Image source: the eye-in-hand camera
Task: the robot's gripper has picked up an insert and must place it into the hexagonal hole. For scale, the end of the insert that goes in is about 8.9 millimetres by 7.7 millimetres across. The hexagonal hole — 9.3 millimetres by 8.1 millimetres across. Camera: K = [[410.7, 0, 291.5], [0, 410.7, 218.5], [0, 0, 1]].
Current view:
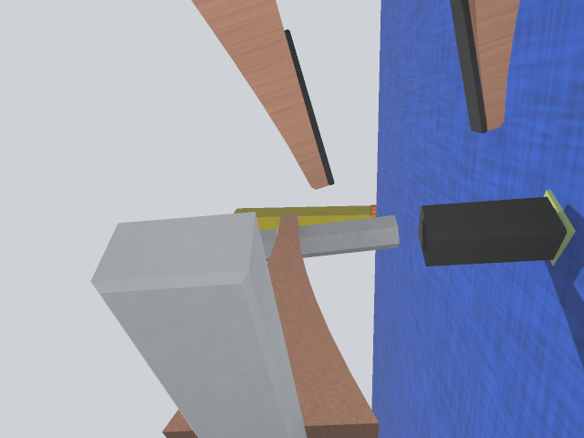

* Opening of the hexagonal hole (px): [423, 235]
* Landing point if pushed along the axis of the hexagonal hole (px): [426, 229]
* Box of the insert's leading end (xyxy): [392, 215, 399, 247]
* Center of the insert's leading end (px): [395, 231]
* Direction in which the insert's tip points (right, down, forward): [0.99, -0.12, -0.07]
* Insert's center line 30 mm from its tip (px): [284, 244]
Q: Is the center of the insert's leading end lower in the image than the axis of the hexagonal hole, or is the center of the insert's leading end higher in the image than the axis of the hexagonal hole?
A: Higher
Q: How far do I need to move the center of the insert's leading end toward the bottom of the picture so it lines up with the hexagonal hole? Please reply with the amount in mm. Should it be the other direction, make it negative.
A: 1.7
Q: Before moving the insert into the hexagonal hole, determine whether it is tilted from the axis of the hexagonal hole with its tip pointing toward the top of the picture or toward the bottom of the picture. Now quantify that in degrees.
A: Up, 3°
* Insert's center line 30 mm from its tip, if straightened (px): [284, 238]
